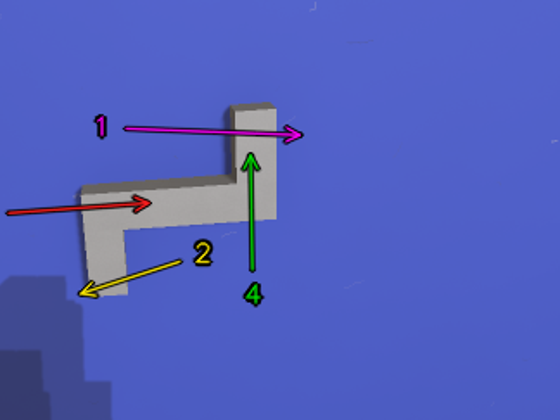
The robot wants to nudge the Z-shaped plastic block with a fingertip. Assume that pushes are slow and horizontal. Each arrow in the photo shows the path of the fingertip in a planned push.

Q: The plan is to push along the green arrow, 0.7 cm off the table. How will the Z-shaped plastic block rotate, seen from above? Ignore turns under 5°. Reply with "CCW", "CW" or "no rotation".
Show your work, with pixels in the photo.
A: The push goes from (252, 270) to (250, 155).
In the photo, it goes mostly up.
The center of mass is at (177, 201).
The push's line passes right of the center of mass.
Pushing up, right of the center of mass, turns it counterclockwise.
Answer: CCW
